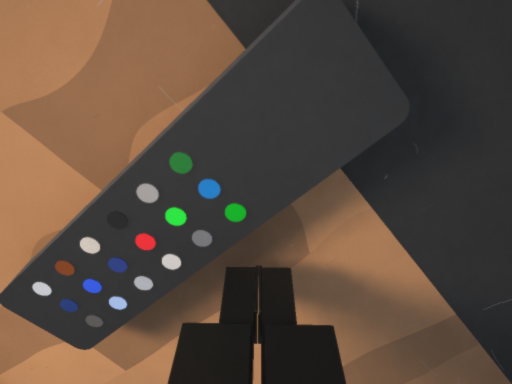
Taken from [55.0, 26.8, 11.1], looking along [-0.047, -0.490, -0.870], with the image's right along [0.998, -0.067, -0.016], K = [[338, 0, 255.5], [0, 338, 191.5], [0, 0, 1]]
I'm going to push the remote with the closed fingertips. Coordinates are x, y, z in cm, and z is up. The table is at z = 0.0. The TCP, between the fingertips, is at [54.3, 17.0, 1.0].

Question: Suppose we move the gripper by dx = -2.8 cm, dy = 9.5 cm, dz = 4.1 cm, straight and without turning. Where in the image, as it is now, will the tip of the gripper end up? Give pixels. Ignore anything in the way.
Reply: [48, 40]

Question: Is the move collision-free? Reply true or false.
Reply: false
